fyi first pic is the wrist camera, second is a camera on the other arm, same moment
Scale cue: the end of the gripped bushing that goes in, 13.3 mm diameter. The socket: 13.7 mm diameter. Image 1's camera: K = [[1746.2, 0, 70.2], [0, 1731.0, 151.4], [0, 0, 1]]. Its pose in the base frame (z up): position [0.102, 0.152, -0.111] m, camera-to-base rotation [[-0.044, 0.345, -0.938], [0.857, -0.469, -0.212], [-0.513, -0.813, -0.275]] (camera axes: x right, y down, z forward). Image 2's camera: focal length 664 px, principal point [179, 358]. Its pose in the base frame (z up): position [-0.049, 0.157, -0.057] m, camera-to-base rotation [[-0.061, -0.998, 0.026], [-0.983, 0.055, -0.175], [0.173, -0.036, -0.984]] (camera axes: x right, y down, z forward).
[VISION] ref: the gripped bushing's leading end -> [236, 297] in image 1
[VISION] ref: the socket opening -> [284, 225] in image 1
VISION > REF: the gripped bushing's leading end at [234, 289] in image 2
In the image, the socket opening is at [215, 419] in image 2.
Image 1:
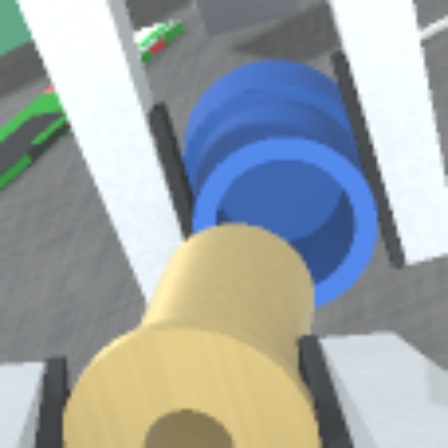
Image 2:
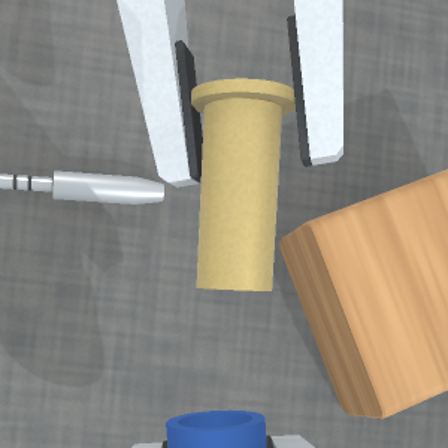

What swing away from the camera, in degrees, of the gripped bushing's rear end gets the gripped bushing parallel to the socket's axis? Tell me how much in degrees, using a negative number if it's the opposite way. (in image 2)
+1
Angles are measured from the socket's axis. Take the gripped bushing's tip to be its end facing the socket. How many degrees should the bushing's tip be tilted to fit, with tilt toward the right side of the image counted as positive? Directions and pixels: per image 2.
6°
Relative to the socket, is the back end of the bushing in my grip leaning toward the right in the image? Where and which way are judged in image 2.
Yes
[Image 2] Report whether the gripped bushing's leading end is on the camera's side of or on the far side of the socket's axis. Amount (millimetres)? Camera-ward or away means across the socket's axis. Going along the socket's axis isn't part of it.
1.4 mm to the camera's side
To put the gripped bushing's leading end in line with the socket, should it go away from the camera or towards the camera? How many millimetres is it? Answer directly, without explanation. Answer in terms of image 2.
1.4 mm away
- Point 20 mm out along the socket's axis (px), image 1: [293, 287]
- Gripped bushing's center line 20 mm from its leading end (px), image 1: [210, 382]
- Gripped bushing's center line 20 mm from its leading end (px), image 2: [240, 172]
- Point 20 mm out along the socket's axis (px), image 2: [208, 309]
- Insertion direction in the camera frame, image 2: [0.07, 0.99, 0.10]
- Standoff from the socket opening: 23.3 mm
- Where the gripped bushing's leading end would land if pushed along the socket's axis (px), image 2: [241, 419]
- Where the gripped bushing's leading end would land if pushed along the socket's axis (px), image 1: [234, 224]
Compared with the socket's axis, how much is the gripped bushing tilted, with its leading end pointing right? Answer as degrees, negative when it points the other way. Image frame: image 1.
+6
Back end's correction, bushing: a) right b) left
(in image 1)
a
